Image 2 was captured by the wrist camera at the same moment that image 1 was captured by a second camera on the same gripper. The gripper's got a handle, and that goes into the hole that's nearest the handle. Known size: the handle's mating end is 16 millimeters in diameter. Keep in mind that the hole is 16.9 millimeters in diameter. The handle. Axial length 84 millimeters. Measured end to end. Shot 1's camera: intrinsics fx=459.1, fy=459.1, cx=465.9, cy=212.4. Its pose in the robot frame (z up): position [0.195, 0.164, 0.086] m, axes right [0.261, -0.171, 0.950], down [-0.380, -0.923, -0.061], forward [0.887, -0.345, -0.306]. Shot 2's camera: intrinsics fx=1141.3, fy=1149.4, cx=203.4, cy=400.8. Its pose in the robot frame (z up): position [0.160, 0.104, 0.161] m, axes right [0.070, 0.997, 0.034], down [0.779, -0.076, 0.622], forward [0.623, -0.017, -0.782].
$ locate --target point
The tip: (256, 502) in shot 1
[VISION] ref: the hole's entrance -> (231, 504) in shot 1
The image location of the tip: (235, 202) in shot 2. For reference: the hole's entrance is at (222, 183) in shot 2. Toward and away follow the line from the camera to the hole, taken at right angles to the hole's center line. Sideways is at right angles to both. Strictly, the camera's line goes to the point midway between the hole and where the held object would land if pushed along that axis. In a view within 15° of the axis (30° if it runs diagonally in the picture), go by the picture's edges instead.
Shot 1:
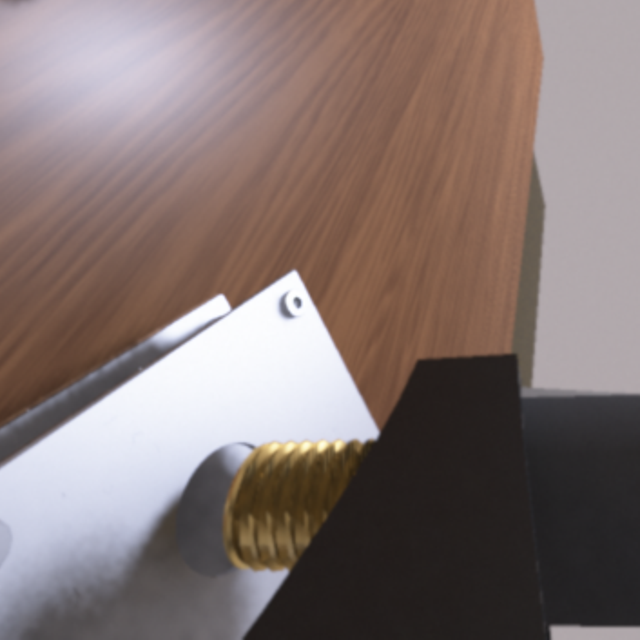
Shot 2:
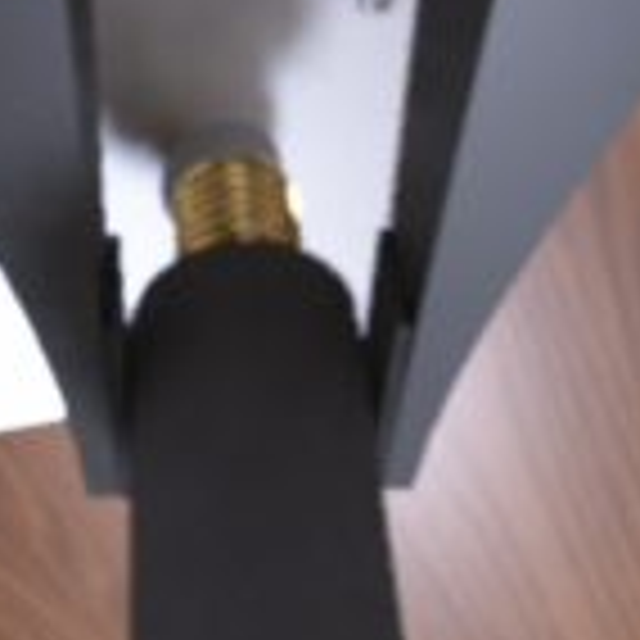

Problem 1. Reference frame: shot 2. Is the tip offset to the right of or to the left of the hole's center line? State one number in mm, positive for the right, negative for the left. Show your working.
Tip at (235, 202), hole at (222, 183)
Gap along the axis ≈ 5.2 mm
Pushed straight in, it lands at (222, 183)
Its miss has a component of 0.1 px to the right
Scale that way ≈ 7.89 px/mm
Offset = 0.1 / 7.89 = 0.0 mm
Final answer: 0.0
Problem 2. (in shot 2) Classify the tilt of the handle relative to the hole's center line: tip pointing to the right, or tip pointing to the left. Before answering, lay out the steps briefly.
Tip at (235, 202)
50 mm back along its center line: (258, 533)
If it were straight, that would be at (407, 459)
The difference has a component of 166.6 px to the left
At about 10.69 px/mm, that's 166.6 / 10.69 = 15.6 mm
Its rear end leans asin(15.6 / 50) = 18° that way, so its tip points to the right
Final answer: Right
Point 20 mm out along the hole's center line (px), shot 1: (335, 493)
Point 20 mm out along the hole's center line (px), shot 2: (275, 263)
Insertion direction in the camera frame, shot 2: [-0.30, -0.60, 0.74]
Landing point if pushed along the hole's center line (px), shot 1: (231, 504)
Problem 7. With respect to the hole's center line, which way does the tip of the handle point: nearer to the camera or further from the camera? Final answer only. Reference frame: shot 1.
Nearer
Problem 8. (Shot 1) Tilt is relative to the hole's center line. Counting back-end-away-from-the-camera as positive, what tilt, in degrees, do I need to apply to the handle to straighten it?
-18 degrees
